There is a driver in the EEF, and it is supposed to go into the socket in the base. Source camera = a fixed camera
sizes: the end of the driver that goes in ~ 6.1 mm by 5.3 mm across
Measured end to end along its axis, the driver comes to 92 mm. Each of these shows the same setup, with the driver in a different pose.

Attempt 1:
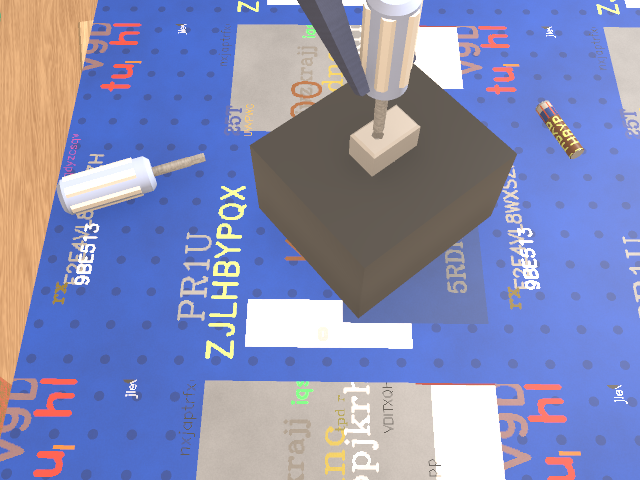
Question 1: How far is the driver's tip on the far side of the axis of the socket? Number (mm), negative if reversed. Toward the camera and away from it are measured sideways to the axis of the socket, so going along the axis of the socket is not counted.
0.0
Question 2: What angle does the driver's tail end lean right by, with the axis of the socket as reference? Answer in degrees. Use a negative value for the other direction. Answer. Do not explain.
0
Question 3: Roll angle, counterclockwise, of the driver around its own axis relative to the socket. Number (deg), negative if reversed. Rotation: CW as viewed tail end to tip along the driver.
0
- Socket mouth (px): (377, 134)
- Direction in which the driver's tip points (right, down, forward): [0.00, 0.47, 0.88]

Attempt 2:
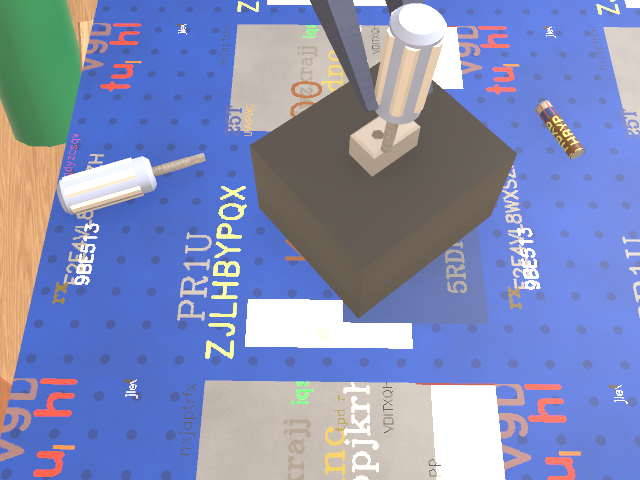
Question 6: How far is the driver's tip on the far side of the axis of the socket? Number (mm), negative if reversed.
-9.0
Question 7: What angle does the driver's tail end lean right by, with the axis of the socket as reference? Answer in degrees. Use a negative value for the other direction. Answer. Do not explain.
+4
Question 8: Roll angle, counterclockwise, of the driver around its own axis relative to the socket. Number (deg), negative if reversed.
0
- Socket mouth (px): (377, 134)
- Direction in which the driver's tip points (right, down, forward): [-0.06, 0.45, 0.89]

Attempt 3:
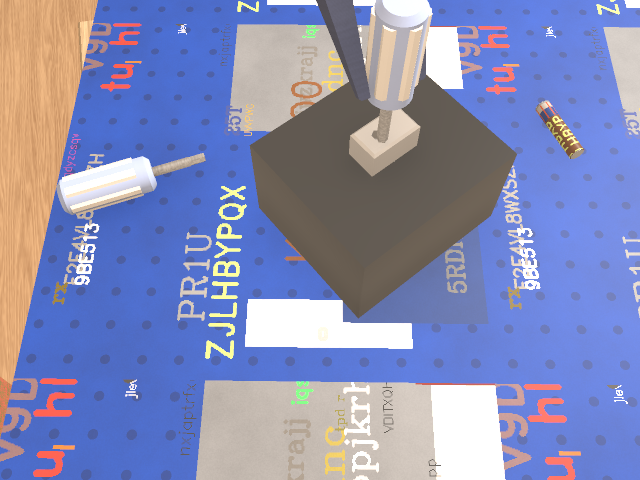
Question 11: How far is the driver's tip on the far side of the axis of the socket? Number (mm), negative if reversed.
-2.6
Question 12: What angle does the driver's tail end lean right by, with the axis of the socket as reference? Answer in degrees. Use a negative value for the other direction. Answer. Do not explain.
+1
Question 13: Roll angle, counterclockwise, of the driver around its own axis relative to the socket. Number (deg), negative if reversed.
-16
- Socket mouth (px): (377, 134)
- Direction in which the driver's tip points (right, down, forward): [-0.02, 0.48, 0.88]

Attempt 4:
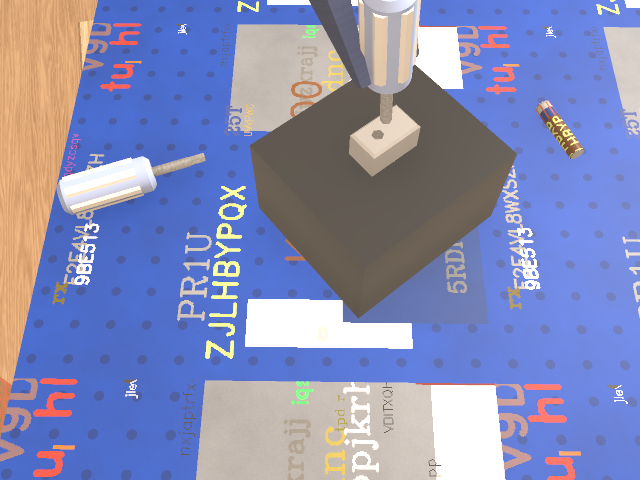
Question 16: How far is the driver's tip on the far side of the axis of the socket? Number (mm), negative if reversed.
+1.6
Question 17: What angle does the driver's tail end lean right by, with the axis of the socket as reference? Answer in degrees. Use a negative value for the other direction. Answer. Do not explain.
-3
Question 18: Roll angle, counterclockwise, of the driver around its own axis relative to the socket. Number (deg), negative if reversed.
-9
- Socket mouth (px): (377, 134)
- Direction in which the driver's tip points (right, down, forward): [0.07, 0.42, 0.90]

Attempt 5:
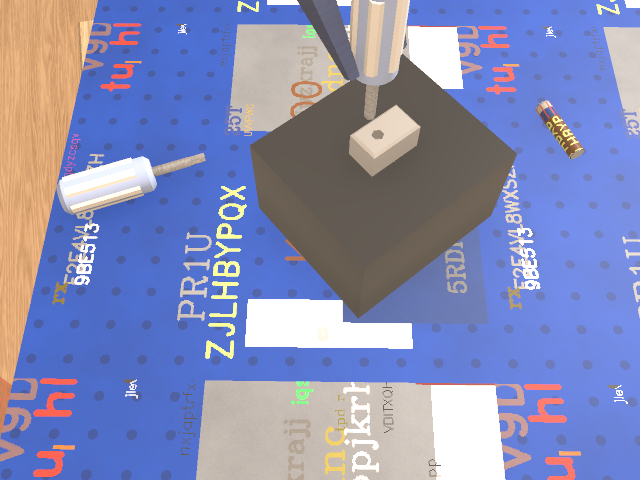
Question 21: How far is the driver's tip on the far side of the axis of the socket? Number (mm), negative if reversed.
+4.9
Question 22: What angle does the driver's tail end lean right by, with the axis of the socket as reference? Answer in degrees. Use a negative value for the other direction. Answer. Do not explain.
0
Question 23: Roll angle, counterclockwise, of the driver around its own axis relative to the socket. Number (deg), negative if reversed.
-1
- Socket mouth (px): (377, 134)
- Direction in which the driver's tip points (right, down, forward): [0.00, 0.47, 0.88]
